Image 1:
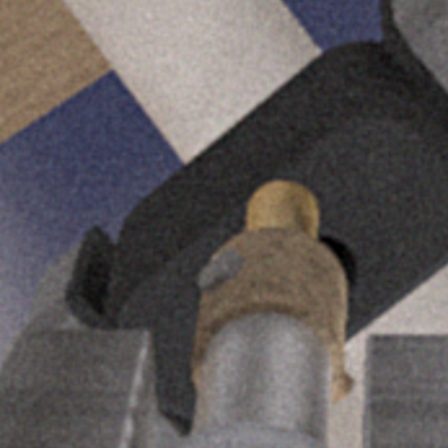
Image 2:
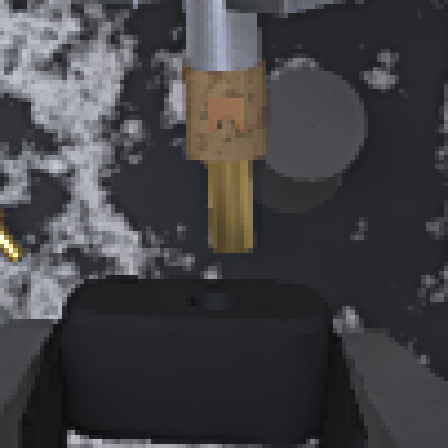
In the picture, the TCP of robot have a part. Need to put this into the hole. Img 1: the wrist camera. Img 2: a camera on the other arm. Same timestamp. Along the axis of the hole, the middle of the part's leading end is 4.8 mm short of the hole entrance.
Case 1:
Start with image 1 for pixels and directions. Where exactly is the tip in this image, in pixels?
(283, 211)
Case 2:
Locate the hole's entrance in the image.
(319, 270)
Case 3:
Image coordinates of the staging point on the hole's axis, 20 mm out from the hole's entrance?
(324, 382)
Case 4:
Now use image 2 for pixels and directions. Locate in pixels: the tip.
(233, 246)
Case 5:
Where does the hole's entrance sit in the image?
(212, 301)
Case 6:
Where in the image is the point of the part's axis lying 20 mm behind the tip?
(225, 93)
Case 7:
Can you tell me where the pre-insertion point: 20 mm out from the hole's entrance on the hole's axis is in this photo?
(218, 143)
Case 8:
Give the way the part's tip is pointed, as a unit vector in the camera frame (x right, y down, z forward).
[0.06, 0.94, 0.33]
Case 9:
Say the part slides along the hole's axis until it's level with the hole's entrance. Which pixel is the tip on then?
(231, 282)
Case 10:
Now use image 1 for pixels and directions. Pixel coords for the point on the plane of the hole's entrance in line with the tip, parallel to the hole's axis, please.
(283, 188)
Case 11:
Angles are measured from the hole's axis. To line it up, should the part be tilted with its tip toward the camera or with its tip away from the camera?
Tilt it 4° with its tip away from the camera.
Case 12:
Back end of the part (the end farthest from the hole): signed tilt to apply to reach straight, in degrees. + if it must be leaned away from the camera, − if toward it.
-4°
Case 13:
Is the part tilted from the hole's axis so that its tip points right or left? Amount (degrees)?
3° right
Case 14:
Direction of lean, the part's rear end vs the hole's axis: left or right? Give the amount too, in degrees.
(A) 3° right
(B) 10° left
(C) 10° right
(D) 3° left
D
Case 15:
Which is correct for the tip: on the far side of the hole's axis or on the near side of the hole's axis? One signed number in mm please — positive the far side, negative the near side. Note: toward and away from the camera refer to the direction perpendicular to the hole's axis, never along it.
-7.2
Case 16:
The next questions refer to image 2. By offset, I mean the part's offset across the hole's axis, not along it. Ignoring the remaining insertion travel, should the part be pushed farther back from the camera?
No.
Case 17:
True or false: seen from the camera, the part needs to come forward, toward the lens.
True
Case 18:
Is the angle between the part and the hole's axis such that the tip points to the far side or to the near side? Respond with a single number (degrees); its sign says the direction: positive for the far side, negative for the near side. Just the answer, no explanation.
2
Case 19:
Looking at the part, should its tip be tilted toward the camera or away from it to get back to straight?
toward
